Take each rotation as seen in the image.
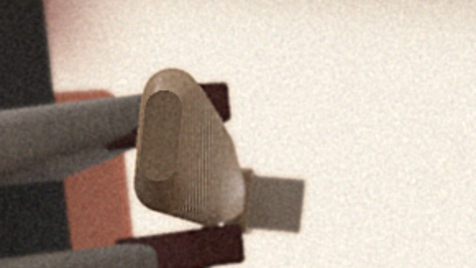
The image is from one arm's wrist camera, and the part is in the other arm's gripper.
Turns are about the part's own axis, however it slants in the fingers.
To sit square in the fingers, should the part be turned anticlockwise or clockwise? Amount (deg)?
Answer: anticlockwise, 12 degrees

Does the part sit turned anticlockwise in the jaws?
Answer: no
